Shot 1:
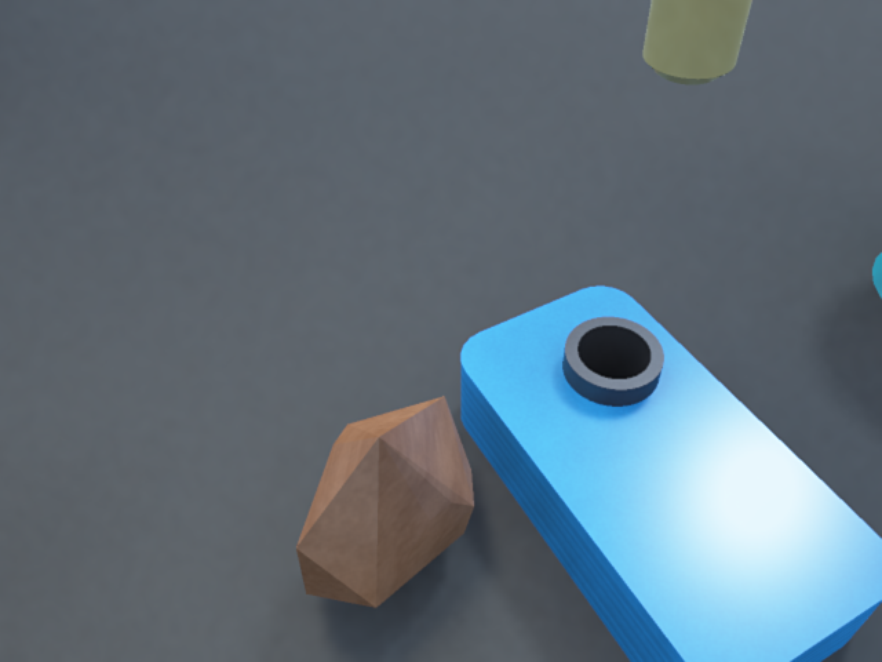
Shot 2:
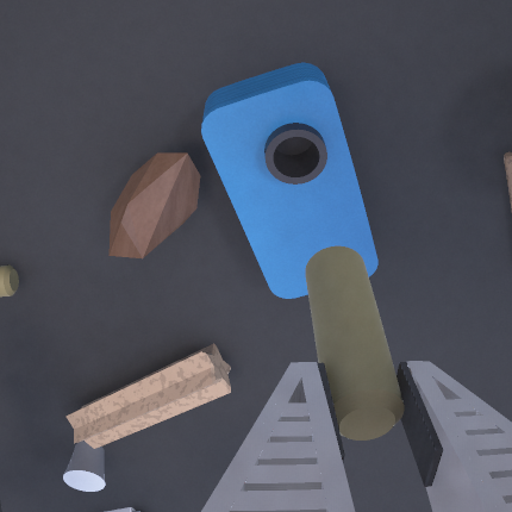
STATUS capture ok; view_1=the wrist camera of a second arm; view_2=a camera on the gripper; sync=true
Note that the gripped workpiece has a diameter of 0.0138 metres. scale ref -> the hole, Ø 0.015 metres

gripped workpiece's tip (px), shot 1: x=686, y=69
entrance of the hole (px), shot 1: x=614, y=351
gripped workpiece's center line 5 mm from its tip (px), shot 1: x=693, y=37
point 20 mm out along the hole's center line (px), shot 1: x=629, y=279
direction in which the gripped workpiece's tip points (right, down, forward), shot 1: [0.02, 0.71, 0.71]
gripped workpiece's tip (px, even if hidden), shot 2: x=334, y=265
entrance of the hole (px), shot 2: x=296, y=157
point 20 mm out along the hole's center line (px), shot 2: x=302, y=188
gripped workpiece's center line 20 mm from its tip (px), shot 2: x=347, y=324
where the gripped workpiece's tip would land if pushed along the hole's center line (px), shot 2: x=308, y=149
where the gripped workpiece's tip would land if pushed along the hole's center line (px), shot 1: x=626, y=338
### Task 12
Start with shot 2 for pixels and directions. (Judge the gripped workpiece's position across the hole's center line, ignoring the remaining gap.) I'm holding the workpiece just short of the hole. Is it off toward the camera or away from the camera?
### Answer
It's off toward the camera.
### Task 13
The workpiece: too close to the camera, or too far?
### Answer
Too close
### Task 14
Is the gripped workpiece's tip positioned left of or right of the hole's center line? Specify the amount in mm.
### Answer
right, 4 mm
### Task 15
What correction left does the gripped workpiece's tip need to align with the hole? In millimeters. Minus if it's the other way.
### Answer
4
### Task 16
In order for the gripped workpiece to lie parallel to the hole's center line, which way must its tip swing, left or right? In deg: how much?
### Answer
right, 0.5 deg
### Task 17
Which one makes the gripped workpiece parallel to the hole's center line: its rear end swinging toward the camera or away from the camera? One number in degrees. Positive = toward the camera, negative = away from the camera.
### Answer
-1.4
